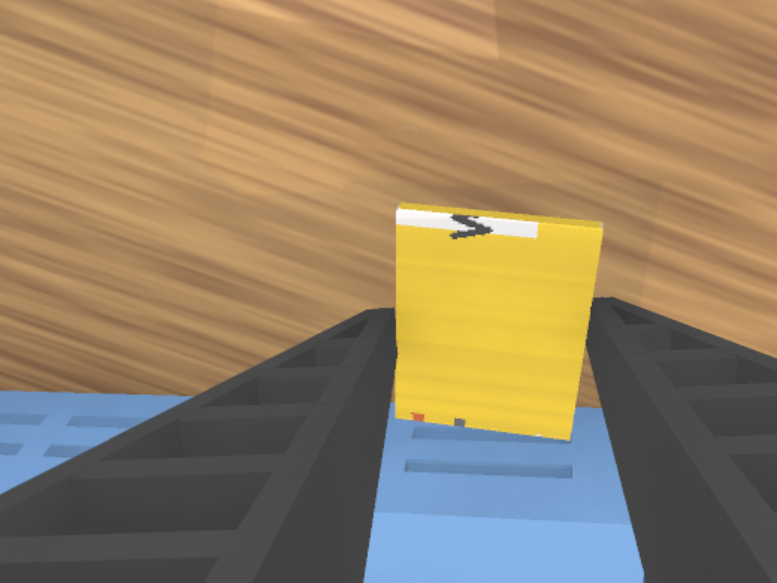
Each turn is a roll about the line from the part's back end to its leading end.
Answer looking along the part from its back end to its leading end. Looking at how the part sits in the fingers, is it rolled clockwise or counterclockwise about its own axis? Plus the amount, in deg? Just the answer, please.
clockwise, 7°
